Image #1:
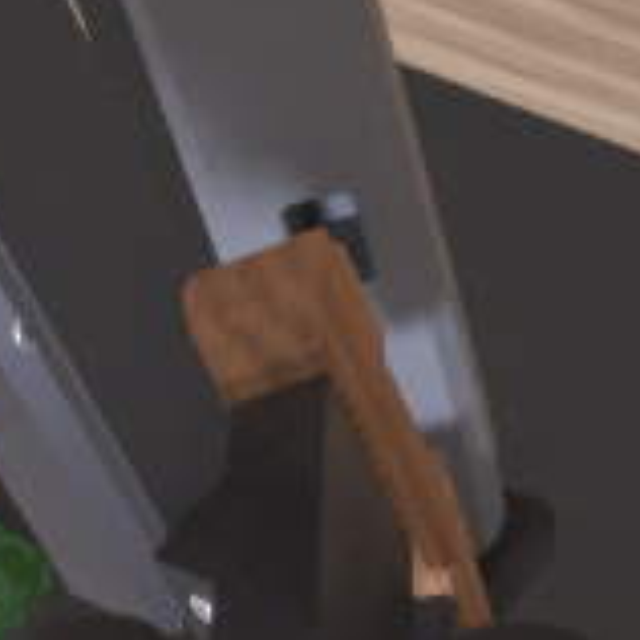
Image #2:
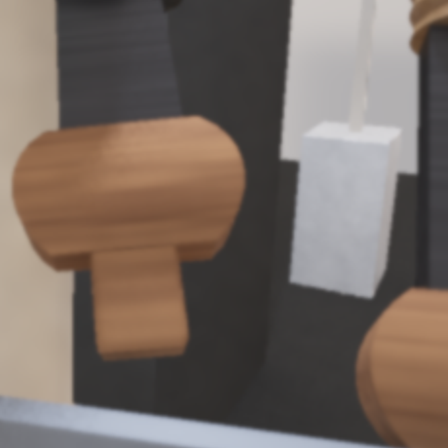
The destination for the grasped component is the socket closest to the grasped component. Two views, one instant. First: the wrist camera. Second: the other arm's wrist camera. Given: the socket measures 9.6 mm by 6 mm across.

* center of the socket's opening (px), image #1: (329, 247)
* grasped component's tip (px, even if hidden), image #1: (331, 296)
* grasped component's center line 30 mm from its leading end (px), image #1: (322, 522)
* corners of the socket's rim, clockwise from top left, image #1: (280, 210), (350, 194), (377, 284), (309, 298)
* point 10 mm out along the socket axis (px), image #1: (332, 325)
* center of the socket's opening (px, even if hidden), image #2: (136, 417)
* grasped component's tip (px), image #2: (143, 353)
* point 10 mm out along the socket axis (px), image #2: (147, 319)
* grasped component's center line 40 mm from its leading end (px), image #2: (110, 34)
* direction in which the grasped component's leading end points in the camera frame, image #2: [0.07, 0.92, -0.39]
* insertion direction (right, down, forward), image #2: [-0.14, 0.93, -0.34]
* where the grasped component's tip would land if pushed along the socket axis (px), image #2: (136, 417)
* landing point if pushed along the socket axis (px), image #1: (329, 247)

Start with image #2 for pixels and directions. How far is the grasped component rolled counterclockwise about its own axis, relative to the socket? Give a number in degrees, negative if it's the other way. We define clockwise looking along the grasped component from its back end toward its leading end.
+9

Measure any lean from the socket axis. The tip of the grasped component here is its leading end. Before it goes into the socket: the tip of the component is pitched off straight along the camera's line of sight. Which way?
Toward the lens

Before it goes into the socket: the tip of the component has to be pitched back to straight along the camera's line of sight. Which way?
Away from the lens

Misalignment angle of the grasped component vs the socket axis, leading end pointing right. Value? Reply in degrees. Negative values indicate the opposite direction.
+12

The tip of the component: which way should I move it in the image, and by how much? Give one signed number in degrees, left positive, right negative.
12°
